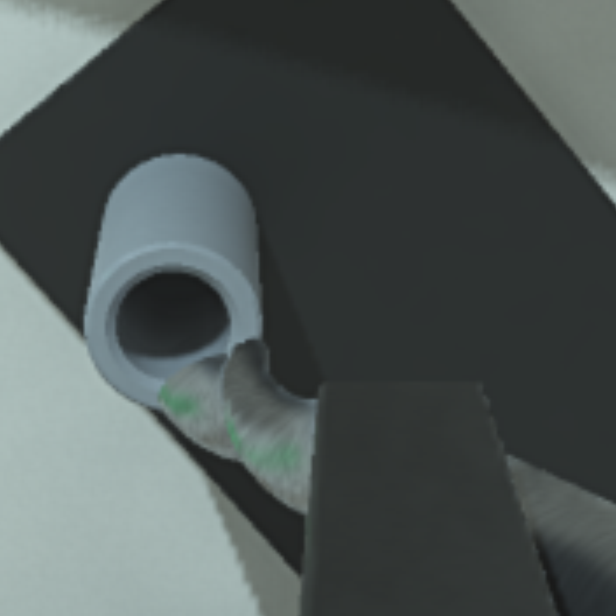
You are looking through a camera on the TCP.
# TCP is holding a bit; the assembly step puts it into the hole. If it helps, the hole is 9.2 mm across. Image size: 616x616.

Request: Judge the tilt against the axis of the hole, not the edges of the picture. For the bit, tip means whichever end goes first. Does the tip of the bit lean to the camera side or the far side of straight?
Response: It leans to the far side, by 10.8°.
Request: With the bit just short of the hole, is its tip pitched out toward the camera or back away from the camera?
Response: Back away from the camera
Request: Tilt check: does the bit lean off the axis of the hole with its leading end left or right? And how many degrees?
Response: 14.9 deg left
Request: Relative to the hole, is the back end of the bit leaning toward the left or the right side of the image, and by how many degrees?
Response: Toward the right side, 14.9 degrees
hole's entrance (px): (173, 329)
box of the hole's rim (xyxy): [115, 273, 230, 384]
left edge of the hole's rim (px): (115, 327)
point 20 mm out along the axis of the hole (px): (167, 415)
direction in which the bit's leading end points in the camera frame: [-0.27, -0.13, 0.95]
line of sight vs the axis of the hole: 17.7 deg
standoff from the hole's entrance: 12.8 mm
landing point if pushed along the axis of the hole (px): (213, 330)
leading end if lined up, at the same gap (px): (169, 382)
